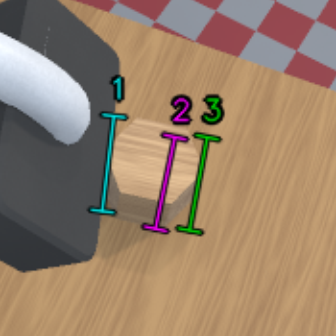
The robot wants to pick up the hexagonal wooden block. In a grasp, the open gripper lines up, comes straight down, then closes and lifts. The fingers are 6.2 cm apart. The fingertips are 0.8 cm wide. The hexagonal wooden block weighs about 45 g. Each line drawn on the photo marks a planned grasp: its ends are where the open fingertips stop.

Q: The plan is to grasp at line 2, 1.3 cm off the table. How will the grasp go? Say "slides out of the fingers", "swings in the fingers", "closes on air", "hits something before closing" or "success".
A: success
